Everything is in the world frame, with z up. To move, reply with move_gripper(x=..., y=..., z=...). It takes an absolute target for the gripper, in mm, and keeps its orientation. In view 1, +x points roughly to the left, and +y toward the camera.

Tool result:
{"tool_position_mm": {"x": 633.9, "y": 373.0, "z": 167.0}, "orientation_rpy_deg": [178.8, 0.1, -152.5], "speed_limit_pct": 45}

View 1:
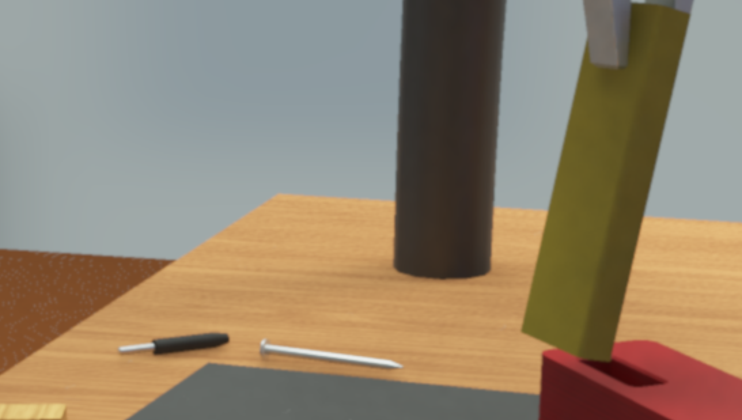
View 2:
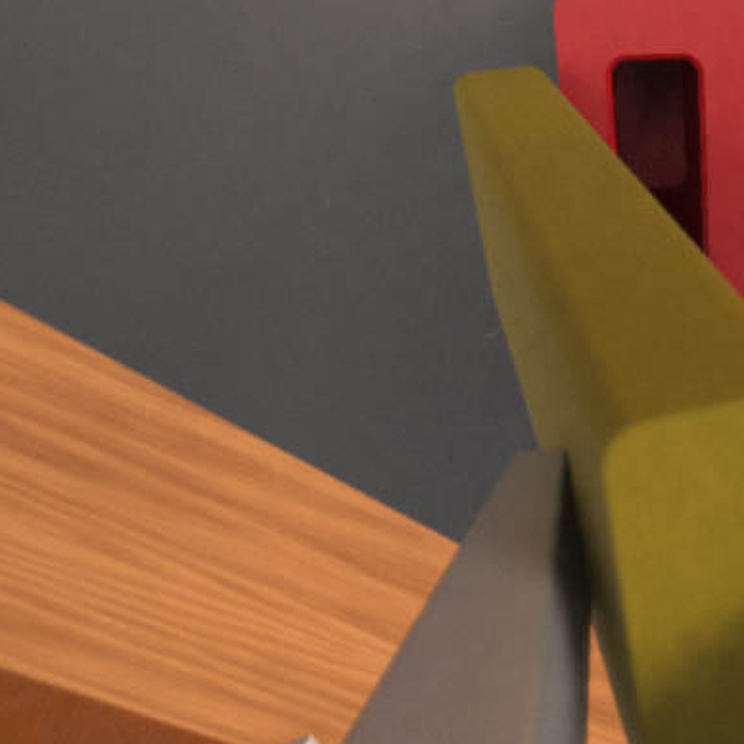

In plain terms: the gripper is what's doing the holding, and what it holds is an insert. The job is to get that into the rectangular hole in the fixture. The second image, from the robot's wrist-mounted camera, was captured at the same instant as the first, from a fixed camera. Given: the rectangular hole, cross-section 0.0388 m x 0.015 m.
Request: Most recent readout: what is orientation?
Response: [178.8, 0.1, -152.5]
